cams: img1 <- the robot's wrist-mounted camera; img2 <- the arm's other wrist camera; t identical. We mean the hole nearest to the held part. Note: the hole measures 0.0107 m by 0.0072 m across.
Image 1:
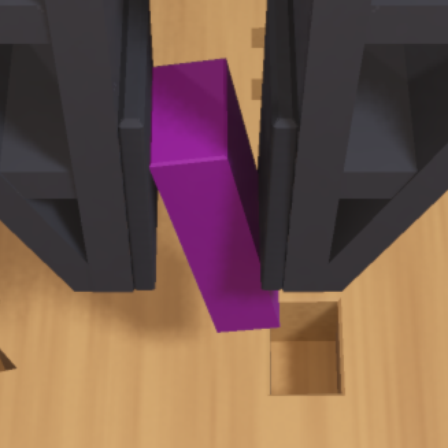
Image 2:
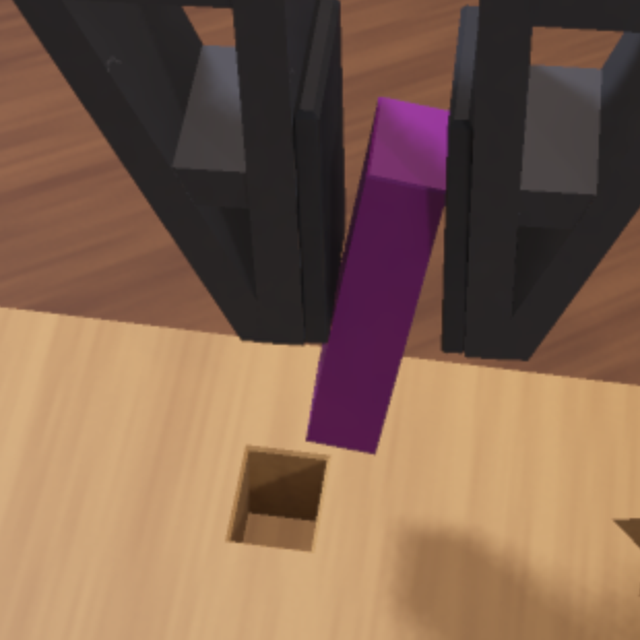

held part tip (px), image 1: (247, 286)
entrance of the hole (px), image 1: (304, 345)
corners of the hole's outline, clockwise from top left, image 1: (269, 300), (337, 299), (341, 392), (270, 393)
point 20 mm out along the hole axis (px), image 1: (306, 245)
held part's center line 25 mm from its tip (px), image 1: (197, 139)
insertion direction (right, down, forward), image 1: [0.06, 0.52, 0.85]
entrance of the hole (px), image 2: (279, 497)
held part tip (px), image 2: (346, 408)
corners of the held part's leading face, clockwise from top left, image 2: (318, 362), (385, 376), (375, 456), (304, 443)
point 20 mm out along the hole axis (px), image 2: (282, 342)
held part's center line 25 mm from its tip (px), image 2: (402, 184)
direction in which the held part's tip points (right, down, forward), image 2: [-0.19, 0.62, 0.76]
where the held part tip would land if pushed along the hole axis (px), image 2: (340, 504)
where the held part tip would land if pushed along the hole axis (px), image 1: (251, 347)
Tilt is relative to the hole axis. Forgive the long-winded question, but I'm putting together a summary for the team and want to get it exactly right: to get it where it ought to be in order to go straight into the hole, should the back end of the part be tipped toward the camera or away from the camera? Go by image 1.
Away
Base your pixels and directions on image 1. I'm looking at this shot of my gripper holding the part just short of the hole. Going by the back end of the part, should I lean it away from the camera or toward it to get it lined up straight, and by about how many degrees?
Away from the camera, 2°
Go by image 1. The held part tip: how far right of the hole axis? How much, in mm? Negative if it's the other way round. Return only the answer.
-5.5
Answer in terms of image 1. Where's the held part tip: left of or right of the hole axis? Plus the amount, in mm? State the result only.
left, 5.5 mm
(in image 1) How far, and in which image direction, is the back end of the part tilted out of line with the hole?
7° to the left
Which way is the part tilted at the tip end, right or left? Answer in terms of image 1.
Right
